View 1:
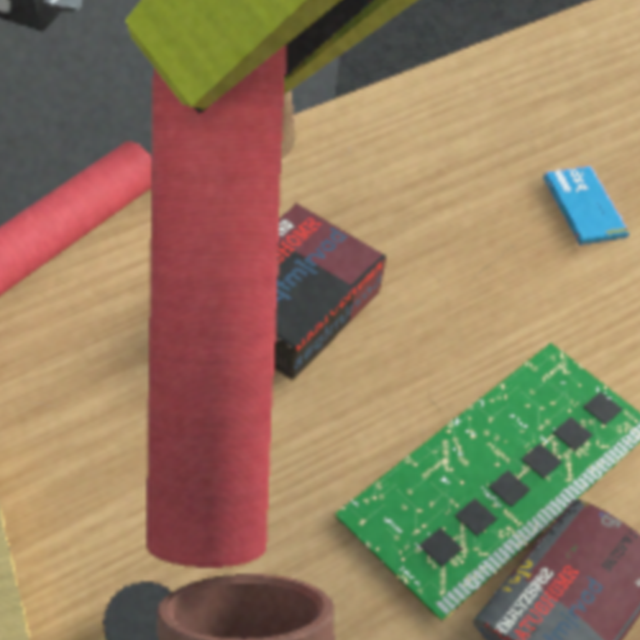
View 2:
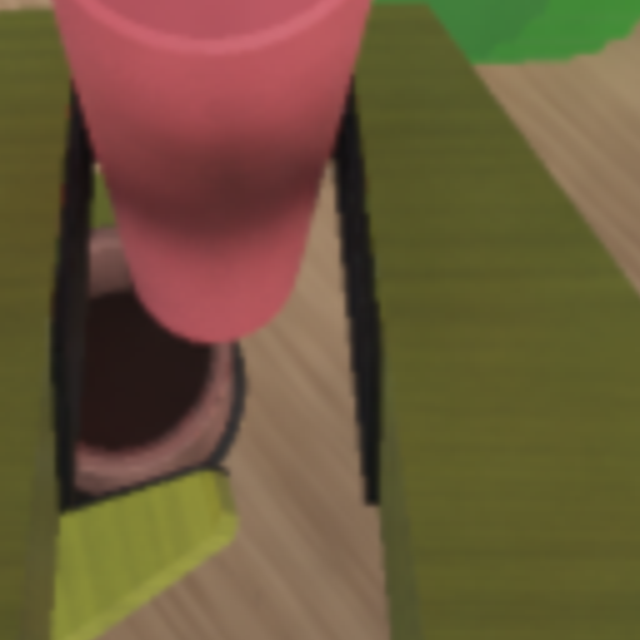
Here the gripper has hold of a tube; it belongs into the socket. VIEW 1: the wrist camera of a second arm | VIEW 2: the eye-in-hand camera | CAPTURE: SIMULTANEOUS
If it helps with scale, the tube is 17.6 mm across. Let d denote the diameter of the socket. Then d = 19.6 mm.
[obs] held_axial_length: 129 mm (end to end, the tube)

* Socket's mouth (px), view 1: [245, 605]
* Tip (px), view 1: [206, 545]
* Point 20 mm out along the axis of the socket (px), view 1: [242, 461]
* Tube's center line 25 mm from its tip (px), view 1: [210, 376]
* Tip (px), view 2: [214, 250]
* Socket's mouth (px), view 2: [116, 345]
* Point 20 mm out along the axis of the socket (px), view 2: [106, 311]
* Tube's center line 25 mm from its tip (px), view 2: [214, 212]
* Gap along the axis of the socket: 4.3 mm
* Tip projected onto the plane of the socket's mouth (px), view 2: [214, 258]
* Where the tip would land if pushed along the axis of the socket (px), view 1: [207, 573]
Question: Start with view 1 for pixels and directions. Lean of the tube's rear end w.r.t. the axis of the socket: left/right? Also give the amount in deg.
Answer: 3 degrees right
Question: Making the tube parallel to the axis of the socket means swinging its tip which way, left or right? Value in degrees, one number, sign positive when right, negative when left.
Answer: 3
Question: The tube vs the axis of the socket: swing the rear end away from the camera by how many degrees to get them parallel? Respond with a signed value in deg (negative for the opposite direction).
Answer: 1
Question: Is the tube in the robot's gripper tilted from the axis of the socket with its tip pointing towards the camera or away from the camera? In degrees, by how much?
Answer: 1 degree away
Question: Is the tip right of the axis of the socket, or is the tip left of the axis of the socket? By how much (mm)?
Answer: 5.3 mm left
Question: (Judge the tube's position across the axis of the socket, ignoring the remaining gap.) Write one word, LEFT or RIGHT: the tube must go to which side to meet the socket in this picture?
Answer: RIGHT
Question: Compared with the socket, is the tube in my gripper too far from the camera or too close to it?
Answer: It's too far from the camera.
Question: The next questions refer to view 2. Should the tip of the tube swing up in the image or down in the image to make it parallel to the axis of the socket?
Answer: Down
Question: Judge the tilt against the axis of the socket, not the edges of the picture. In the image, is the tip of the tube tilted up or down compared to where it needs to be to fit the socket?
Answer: up
